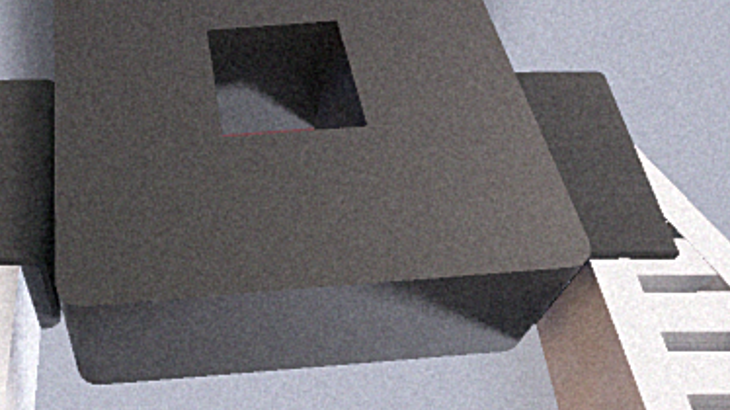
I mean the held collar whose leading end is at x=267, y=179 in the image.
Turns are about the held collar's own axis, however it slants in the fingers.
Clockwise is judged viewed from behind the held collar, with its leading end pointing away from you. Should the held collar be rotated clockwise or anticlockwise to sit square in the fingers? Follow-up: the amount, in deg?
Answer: clockwise, 4 degrees

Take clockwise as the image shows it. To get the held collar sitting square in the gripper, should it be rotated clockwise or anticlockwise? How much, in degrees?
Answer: clockwise, 4 degrees

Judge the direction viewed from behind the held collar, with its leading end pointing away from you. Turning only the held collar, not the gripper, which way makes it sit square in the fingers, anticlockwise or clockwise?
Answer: clockwise

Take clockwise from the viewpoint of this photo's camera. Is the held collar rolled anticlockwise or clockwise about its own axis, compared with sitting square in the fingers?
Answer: anticlockwise
